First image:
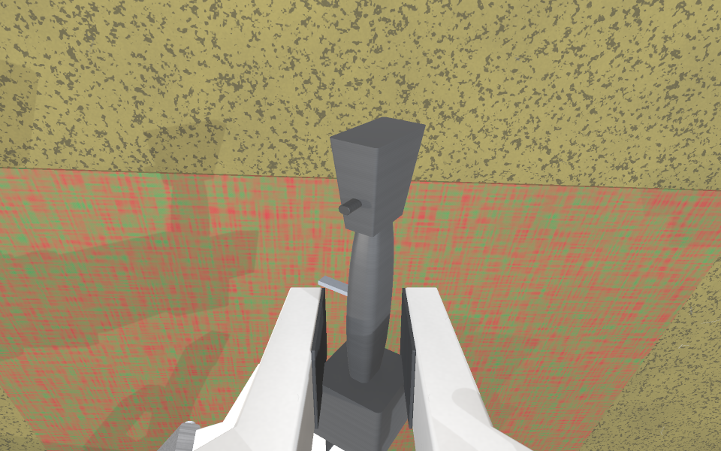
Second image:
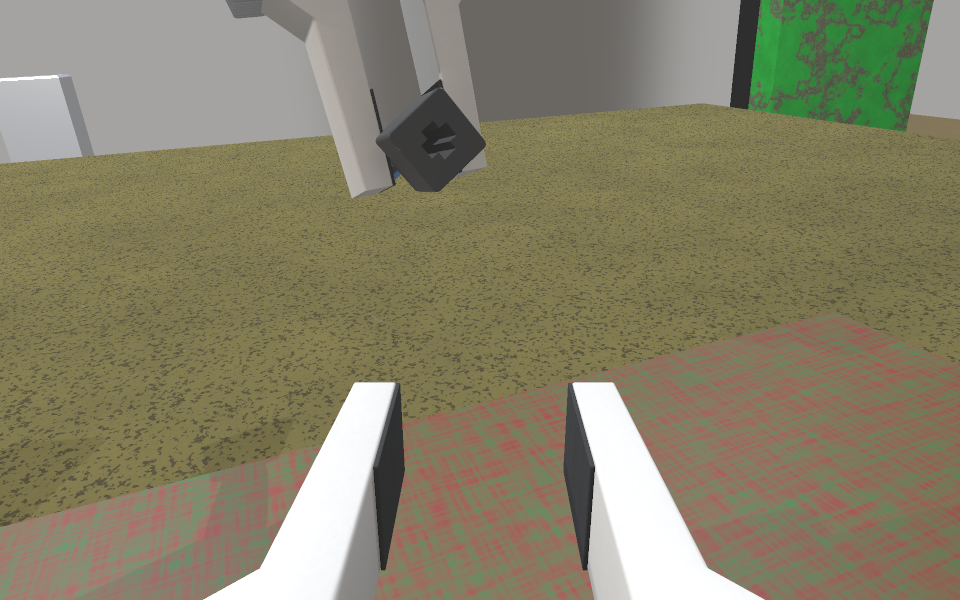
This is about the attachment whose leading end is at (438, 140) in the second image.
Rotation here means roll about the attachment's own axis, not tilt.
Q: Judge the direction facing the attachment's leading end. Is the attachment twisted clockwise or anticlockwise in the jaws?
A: anticlockwise
